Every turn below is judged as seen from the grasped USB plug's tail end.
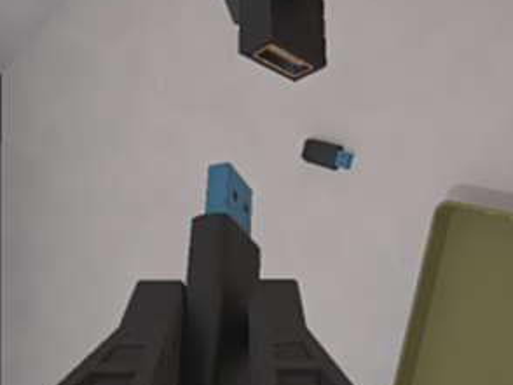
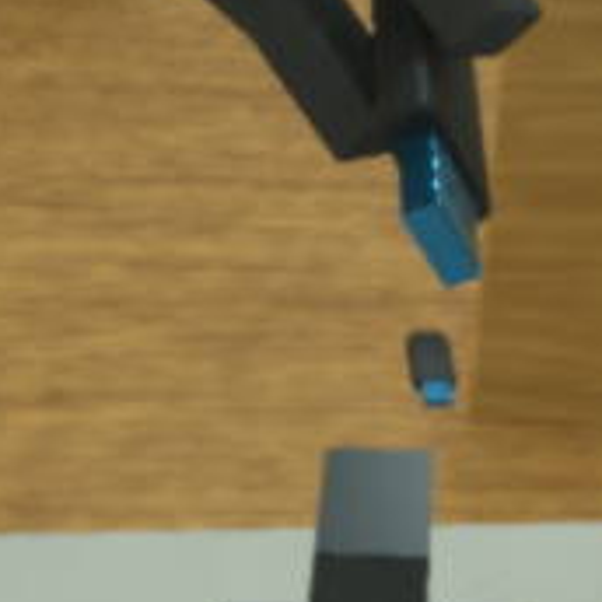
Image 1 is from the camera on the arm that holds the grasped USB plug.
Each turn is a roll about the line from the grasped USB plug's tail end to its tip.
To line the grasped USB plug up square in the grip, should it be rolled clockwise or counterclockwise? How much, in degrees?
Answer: 22.2° clockwise
